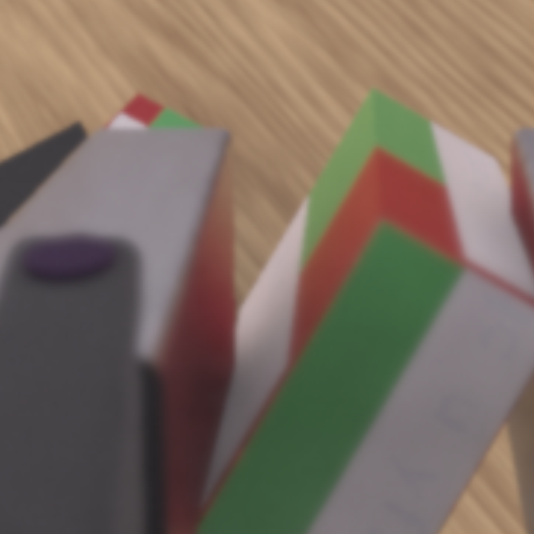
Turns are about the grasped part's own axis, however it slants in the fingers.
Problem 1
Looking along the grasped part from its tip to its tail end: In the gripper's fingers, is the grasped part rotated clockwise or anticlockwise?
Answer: anticlockwise
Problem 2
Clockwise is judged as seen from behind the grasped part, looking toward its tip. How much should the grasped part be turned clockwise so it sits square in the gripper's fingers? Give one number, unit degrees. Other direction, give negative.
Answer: -31
